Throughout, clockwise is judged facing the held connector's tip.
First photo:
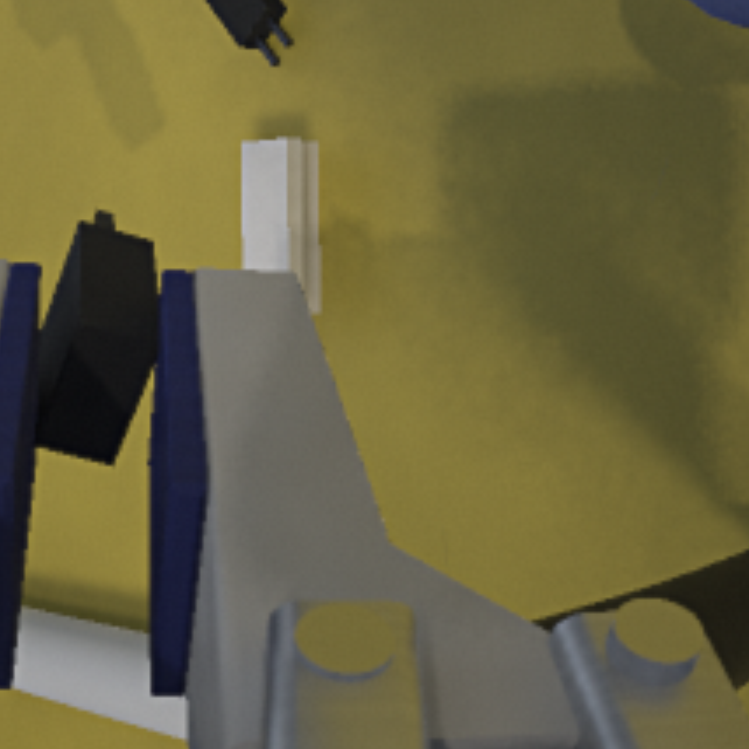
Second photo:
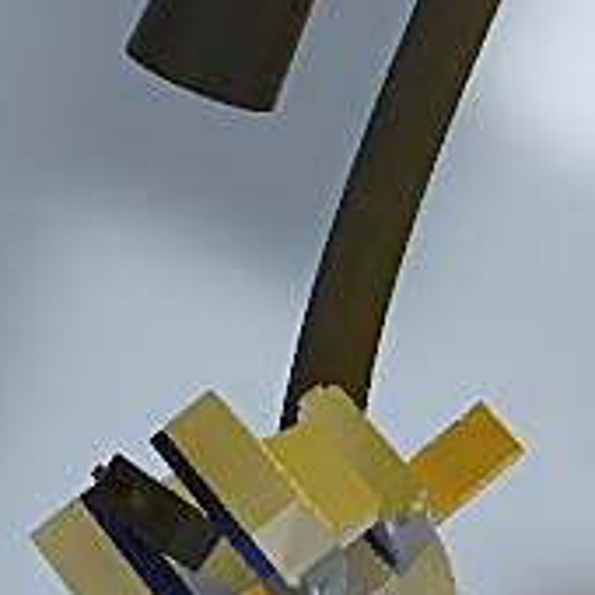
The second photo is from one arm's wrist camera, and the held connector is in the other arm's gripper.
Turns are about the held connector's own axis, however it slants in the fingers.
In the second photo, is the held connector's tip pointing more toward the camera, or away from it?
Toward
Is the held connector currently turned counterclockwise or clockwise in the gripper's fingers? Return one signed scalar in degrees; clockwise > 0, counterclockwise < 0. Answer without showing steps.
-15.6
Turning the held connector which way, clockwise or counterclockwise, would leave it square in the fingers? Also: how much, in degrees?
15.6° clockwise
